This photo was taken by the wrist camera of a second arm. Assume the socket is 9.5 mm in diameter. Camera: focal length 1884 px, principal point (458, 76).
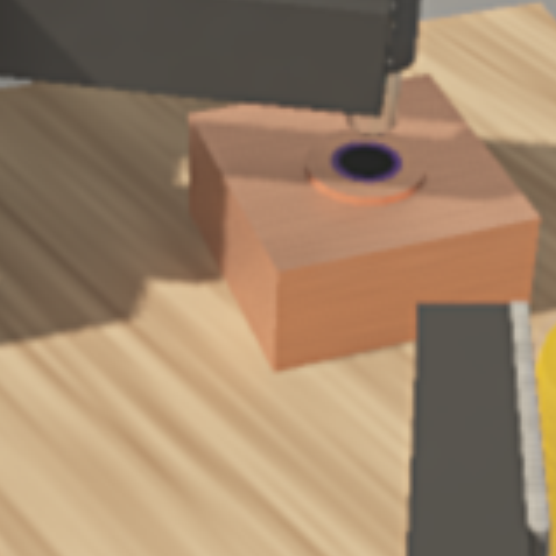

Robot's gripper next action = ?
It's lined up and straight, so guide it straight in.
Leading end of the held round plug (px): (370, 125)
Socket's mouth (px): (366, 161)
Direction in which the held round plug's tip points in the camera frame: [-0.09, 0.85, 0.52]
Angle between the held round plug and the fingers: 89°
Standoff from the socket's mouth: 7.3 mm
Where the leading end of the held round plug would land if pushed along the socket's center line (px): (367, 161)
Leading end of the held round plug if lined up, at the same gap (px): (368, 125)
